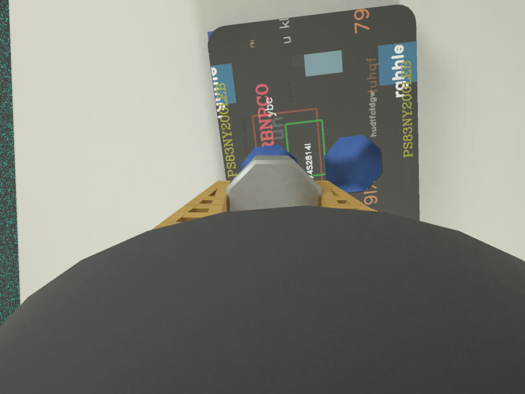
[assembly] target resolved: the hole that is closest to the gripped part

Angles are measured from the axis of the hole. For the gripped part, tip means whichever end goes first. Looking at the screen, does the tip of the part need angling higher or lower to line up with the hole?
Higher
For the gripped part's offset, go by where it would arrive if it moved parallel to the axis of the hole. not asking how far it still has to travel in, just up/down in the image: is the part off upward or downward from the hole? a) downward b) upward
b
